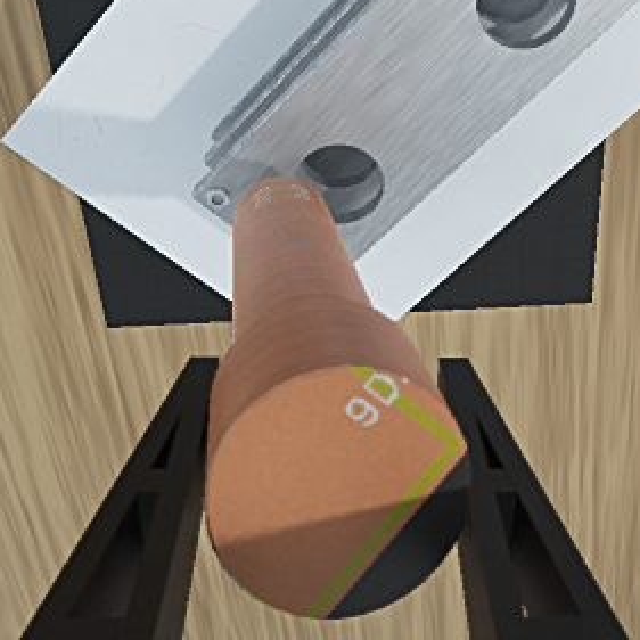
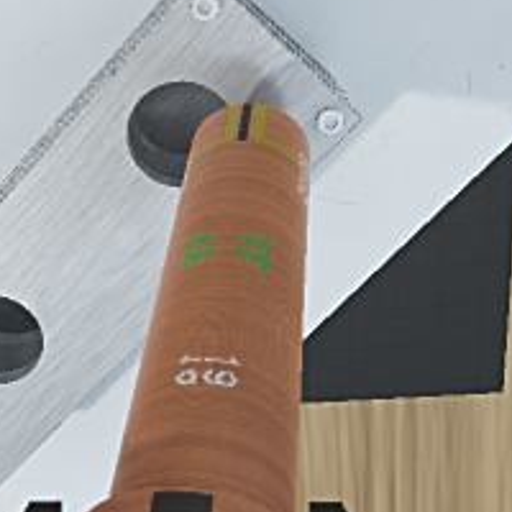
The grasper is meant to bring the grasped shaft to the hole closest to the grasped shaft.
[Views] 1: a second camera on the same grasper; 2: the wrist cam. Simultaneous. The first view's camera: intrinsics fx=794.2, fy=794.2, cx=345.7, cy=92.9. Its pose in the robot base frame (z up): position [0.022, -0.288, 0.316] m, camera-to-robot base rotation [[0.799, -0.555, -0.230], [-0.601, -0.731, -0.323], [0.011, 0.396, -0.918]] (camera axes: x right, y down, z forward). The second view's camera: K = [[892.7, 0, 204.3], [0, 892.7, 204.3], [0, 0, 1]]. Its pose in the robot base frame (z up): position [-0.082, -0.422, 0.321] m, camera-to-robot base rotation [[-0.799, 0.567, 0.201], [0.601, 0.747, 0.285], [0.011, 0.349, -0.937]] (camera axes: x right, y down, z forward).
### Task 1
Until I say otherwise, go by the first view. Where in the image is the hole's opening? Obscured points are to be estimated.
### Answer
(338, 185)
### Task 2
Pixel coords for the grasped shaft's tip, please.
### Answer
(281, 224)
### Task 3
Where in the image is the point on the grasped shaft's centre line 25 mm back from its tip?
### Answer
(288, 254)
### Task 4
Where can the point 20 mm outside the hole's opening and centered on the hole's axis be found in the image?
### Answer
(339, 224)
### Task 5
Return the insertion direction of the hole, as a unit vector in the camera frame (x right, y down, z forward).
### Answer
[-0.01, -0.40, 0.92]
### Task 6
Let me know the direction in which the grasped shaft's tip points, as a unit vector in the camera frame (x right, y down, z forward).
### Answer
[-0.14, -0.11, 0.98]
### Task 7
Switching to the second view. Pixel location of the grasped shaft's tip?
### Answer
(250, 154)
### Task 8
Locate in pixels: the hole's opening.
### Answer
(181, 135)
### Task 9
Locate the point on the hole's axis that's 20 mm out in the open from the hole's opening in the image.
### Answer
(180, 161)
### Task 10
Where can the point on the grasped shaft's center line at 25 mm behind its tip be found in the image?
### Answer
(240, 227)
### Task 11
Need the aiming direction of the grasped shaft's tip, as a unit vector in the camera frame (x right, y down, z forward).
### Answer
[0.12, -0.60, 0.79]
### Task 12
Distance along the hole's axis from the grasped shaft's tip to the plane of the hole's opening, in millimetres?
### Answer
18.4 mm
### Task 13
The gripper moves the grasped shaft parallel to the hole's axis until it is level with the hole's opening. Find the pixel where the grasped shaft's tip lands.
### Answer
(246, 131)
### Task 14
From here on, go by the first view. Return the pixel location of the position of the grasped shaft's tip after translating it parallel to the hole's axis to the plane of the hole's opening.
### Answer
(285, 188)
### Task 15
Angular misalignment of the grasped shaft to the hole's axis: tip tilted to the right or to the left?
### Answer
Left
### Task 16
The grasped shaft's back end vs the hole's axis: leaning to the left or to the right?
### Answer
Right
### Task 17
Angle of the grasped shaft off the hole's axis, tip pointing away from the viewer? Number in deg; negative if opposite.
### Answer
17
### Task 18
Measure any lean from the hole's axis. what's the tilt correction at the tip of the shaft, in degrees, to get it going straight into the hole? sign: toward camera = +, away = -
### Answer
+17°
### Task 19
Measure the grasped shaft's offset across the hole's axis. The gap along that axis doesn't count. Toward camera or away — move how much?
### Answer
2.0 mm toward the camera.
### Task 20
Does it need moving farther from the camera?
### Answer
No.
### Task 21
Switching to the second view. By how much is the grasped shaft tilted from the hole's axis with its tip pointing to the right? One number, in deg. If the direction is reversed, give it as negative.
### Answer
9
